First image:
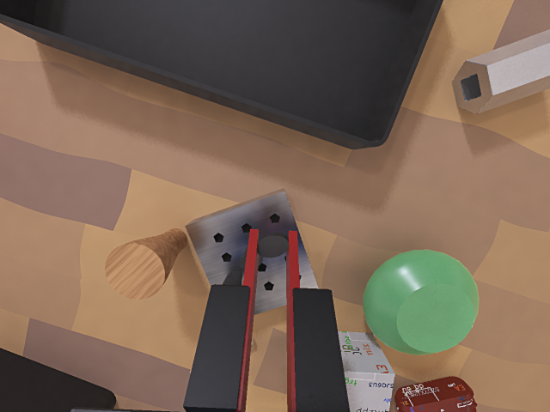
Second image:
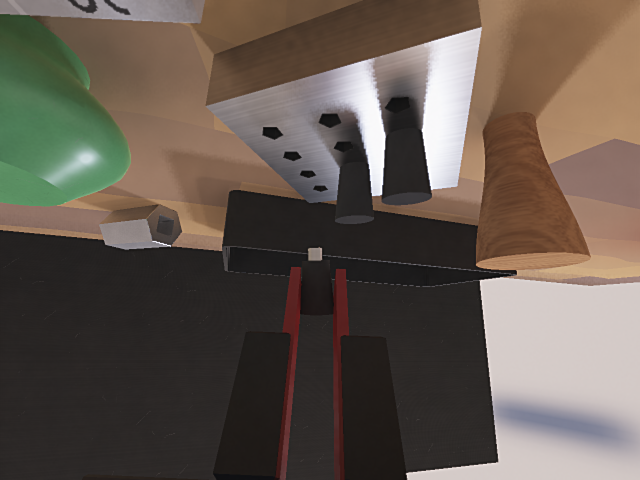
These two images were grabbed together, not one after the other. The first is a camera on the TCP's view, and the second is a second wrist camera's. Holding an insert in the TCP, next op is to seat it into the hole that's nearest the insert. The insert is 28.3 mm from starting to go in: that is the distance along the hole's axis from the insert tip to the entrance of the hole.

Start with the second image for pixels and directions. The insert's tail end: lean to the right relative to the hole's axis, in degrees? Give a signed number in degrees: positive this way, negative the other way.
4
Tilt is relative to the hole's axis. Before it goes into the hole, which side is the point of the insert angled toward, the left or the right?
It's angled toward the left.
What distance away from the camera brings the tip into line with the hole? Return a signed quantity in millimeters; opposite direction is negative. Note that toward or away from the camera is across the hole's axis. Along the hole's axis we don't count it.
3.9
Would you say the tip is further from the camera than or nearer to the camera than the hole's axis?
Nearer
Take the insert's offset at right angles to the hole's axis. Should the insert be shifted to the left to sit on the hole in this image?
No
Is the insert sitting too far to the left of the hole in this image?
Yes
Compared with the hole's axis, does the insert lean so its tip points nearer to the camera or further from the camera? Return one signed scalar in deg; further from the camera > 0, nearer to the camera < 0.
-10
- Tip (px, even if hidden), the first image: (276, 238)
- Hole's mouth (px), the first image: (274, 218)
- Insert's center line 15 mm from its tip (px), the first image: (274, 242)
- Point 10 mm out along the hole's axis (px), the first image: (274, 222)
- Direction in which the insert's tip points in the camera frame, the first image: [0.08, 0.00, 1.00]
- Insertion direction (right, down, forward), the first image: [0.01, -0.18, 0.98]
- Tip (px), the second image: (315, 248)
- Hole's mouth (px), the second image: (320, 188)
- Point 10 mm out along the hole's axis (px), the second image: (319, 209)
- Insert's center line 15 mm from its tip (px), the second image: (316, 285)
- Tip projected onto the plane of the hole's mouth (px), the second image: (317, 184)
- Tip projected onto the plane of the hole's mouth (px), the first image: (276, 224)
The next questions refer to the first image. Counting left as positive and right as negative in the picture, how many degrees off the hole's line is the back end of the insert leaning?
4°
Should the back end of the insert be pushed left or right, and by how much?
Right, 4°
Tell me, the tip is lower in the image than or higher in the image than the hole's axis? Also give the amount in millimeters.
3.9 mm lower
